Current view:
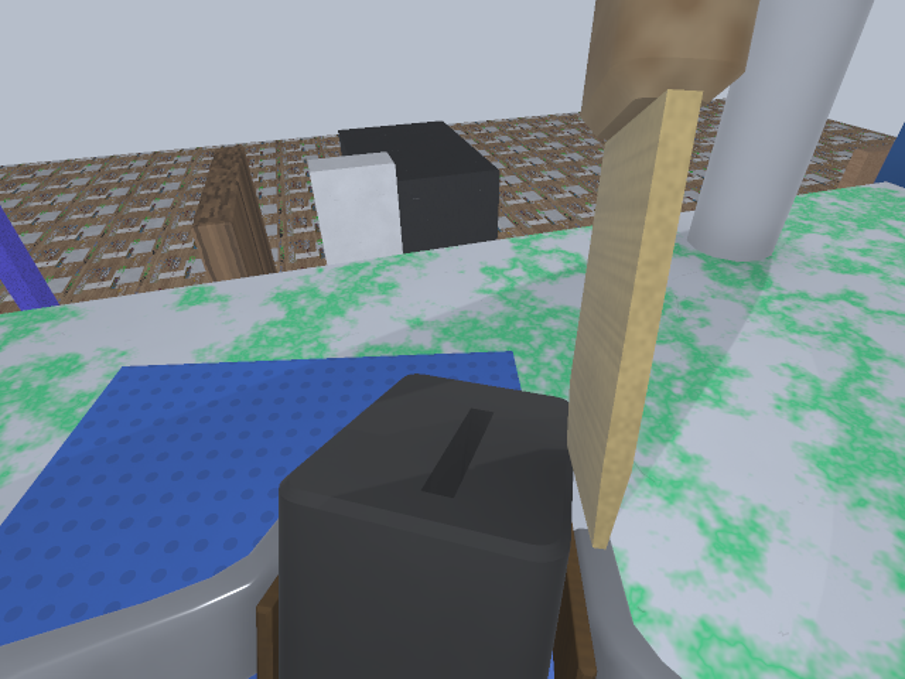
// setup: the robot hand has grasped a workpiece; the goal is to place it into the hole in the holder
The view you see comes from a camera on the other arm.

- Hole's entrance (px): (464, 444)
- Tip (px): (582, 486)
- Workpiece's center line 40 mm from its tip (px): (649, 73)
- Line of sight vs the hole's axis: 64°
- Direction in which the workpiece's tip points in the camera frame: [-0.08, 0.97, 0.24]
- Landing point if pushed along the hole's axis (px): (581, 493)
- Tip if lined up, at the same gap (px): (464, 438)

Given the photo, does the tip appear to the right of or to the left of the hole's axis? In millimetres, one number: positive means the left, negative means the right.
-13.9

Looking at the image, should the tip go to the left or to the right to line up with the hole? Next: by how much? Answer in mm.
Left, 13.9 mm

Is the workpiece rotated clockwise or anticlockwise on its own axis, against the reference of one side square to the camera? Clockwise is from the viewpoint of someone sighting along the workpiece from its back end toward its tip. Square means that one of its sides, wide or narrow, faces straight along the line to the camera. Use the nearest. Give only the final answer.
Anticlockwise

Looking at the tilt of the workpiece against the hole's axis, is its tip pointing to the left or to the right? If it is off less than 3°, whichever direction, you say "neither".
neither

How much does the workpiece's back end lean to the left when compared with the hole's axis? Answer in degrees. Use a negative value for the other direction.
0

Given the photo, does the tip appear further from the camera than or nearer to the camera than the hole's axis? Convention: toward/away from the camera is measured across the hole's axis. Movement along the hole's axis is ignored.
Nearer

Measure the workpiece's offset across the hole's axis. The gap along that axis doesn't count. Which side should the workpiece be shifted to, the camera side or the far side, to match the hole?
The far side, 6.7 mm.

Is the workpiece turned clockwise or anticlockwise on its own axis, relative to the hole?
Anticlockwise

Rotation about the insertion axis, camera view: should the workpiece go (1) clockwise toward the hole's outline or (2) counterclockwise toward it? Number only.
1
